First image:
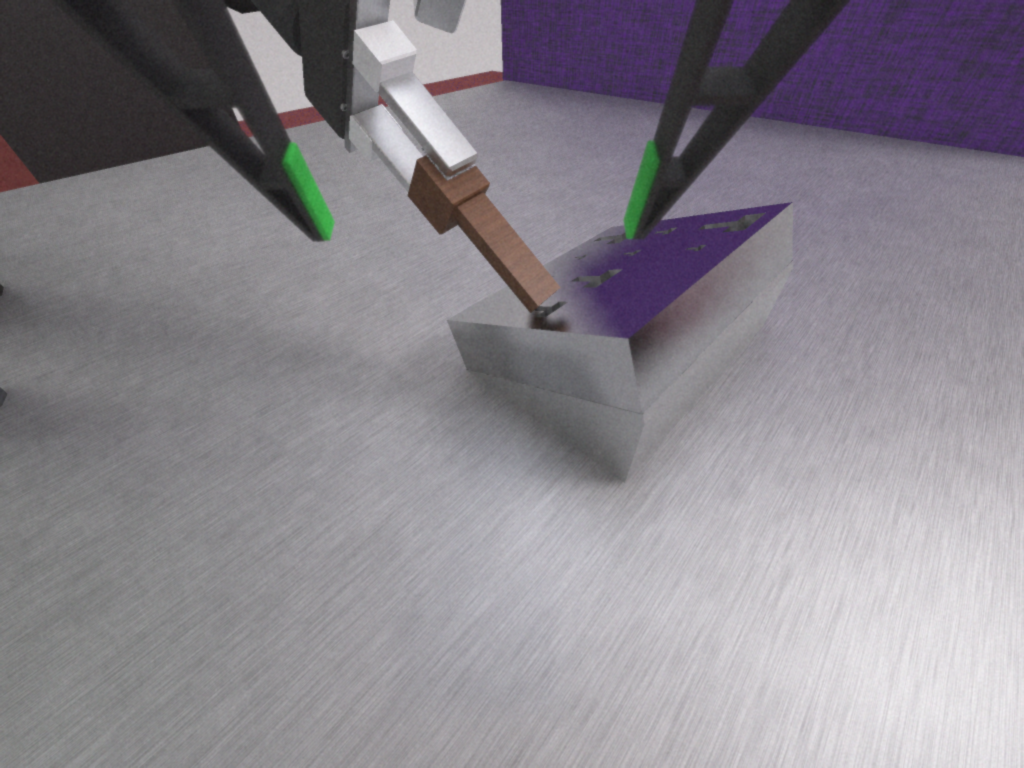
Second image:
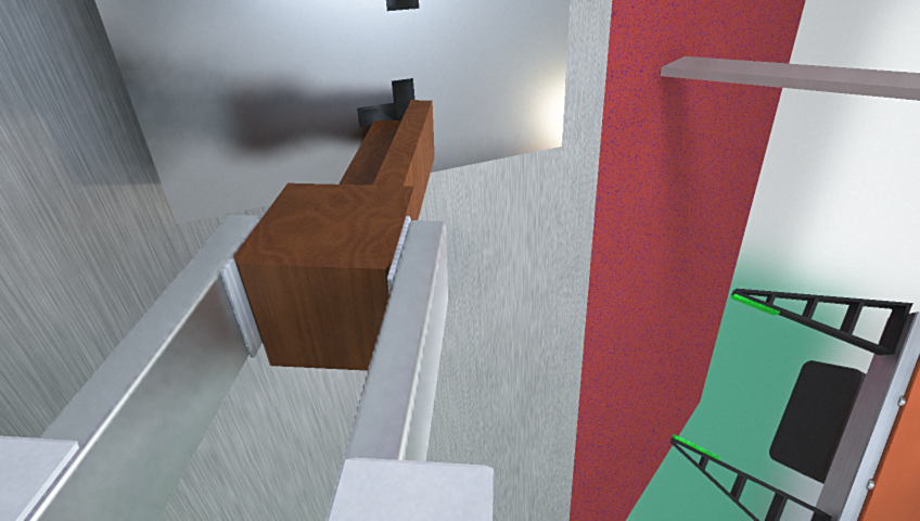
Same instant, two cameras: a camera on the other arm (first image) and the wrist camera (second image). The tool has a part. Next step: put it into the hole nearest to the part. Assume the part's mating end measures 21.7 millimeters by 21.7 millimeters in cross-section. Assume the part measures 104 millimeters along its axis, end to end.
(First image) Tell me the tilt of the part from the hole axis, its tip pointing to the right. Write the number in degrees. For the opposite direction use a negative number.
23
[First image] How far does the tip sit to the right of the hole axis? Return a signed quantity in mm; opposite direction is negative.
-1.1
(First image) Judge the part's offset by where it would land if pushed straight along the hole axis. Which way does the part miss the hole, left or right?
left
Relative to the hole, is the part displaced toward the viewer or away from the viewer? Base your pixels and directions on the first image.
Toward the viewer
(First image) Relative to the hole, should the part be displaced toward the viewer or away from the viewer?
Away from the viewer
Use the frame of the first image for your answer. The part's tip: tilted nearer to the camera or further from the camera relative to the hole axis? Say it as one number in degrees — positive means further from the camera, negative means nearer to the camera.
-19
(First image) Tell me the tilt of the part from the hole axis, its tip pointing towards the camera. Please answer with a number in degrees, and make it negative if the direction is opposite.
19
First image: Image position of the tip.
(541, 304)
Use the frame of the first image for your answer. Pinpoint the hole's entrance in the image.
(544, 308)
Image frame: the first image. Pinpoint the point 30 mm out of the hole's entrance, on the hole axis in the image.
(531, 263)
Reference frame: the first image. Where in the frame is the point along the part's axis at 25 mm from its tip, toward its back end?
(515, 272)
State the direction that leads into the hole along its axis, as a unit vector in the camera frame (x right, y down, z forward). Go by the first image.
[0.30, 0.84, 0.46]
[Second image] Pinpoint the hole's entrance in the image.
(387, 113)
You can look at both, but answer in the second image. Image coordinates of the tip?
(404, 129)
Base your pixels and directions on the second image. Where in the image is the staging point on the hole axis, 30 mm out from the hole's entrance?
(415, 132)
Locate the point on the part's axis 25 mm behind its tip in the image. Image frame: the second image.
(392, 157)
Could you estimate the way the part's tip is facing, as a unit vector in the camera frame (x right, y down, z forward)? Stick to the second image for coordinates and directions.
[0.07, -0.59, 0.81]
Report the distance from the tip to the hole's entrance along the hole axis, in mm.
5.7
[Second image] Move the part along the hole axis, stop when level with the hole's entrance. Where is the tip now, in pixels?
(399, 125)
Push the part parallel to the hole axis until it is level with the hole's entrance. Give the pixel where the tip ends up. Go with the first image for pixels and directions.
(543, 312)
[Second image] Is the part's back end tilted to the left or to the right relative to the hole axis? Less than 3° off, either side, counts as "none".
left
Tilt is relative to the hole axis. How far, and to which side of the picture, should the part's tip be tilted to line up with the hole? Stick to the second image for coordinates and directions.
29° to the left
